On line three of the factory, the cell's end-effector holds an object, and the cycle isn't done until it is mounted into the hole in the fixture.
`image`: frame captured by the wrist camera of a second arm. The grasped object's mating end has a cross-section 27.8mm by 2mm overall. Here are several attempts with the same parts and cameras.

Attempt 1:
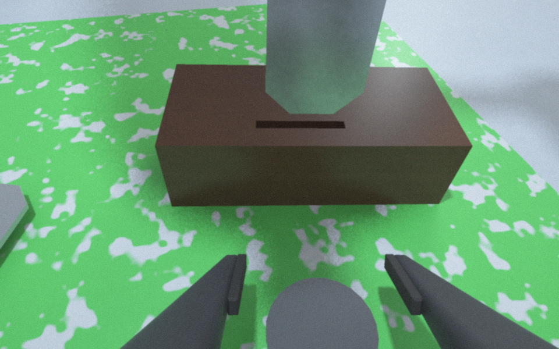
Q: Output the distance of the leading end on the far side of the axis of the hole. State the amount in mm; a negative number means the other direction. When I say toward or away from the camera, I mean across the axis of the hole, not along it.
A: -5.9
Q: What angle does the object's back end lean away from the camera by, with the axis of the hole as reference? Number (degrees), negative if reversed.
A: 0
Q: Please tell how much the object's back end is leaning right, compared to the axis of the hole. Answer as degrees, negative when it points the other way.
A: 0
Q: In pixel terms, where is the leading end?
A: (311, 112)
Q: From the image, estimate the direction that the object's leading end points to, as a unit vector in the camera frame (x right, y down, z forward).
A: [-0.04, 0.68, 0.74]

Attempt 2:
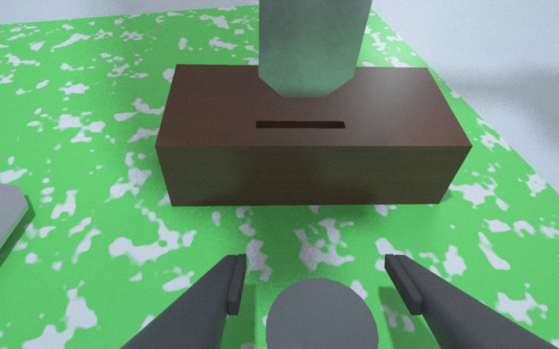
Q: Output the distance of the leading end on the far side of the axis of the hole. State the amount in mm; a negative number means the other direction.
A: 0.7
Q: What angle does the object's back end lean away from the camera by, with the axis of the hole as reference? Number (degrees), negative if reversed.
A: -5
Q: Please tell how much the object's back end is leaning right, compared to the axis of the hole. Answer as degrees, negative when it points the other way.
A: 1
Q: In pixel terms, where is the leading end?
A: (303, 95)
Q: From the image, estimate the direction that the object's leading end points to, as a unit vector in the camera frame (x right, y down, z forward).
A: [-0.05, 0.61, 0.79]

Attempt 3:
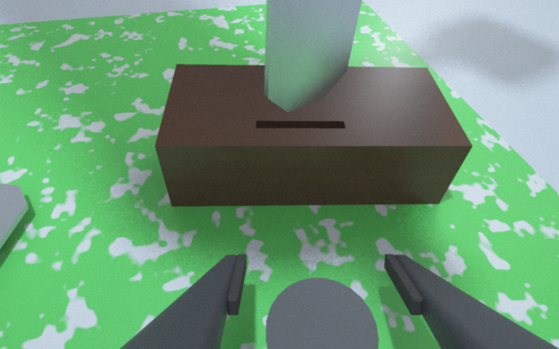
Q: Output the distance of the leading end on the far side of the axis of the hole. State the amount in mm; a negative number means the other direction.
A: -3.2
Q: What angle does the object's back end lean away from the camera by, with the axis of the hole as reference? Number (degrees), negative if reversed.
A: -1
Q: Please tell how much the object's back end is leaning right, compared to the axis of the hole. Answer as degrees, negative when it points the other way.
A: 0
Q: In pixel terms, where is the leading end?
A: (304, 104)
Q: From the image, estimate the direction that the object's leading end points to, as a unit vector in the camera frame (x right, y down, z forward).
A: [-0.05, 0.66, 0.75]

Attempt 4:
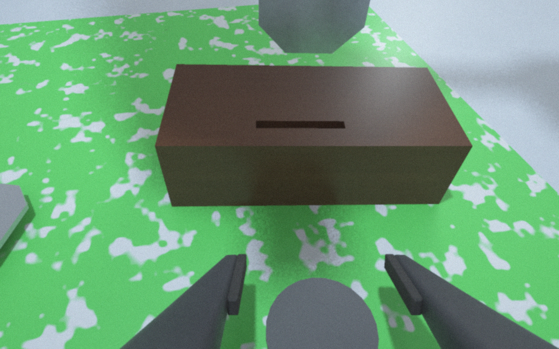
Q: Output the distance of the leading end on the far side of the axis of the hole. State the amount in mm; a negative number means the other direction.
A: 0.0
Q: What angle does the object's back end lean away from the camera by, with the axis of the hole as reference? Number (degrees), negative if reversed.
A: 0
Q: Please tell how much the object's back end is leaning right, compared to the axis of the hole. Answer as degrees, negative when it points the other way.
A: 0
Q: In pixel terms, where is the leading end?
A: (308, 52)
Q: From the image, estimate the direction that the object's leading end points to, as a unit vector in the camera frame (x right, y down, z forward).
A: [-0.04, 0.68, 0.74]

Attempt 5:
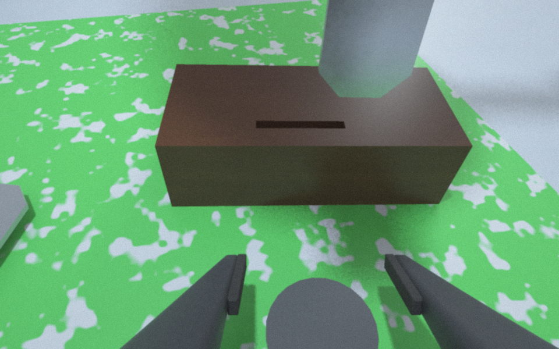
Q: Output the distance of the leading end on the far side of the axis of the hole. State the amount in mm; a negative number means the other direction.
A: 4.1
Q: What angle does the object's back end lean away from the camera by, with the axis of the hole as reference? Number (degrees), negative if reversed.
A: 6
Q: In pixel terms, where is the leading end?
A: (359, 96)
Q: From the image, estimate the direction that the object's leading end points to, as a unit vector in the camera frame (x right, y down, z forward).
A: [-0.06, 0.75, 0.66]

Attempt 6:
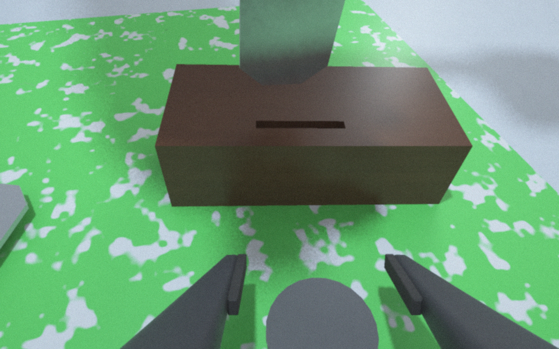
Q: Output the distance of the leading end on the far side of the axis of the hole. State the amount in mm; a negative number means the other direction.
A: 9.4
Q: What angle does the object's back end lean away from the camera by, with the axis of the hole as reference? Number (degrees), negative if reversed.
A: -11
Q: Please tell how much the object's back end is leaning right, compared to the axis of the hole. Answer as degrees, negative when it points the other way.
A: 4
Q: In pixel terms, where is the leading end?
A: (281, 83)
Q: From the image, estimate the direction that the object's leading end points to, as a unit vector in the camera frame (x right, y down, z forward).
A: [-0.10, 0.52, 0.85]

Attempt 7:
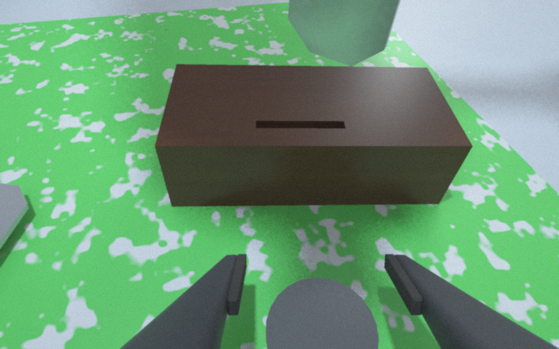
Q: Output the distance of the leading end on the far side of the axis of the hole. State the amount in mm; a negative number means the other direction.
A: 1.3
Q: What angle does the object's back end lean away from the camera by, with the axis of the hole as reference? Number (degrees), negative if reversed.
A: -4
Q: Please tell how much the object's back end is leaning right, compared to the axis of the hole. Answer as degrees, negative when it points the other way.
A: 1
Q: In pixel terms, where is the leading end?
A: (330, 58)
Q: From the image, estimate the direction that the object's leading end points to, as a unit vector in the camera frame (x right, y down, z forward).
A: [-0.05, 0.63, 0.78]

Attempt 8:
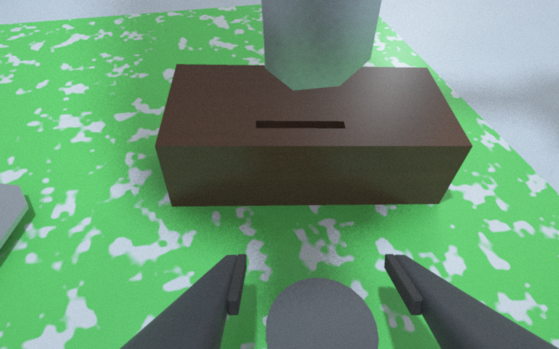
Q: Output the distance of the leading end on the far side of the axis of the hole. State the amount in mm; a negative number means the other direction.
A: -6.9
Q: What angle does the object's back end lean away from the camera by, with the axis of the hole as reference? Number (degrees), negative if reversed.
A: -2
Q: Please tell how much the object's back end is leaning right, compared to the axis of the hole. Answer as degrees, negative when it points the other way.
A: -3
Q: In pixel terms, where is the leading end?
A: (316, 87)
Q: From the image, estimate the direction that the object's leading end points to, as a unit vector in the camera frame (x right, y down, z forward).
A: [0.02, 0.65, 0.76]
